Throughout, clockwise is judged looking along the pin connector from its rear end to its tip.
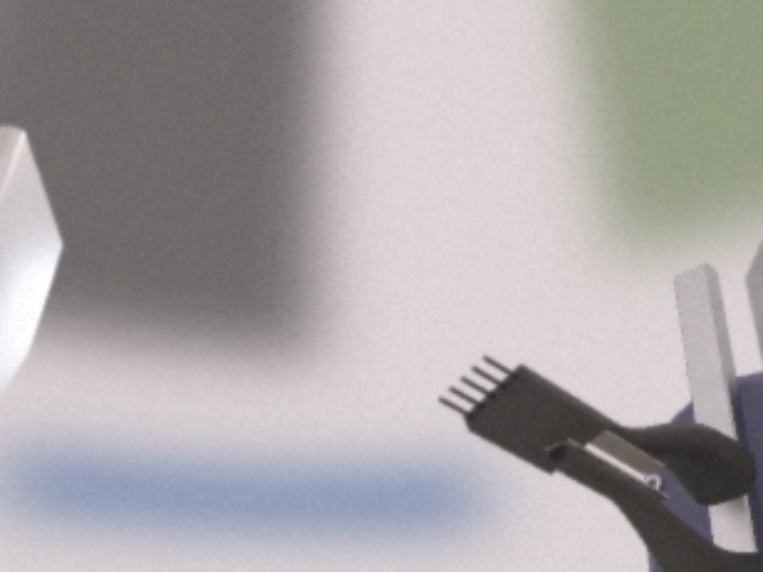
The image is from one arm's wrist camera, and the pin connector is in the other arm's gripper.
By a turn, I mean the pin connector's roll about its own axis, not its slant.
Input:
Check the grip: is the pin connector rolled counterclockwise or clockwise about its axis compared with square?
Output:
Clockwise
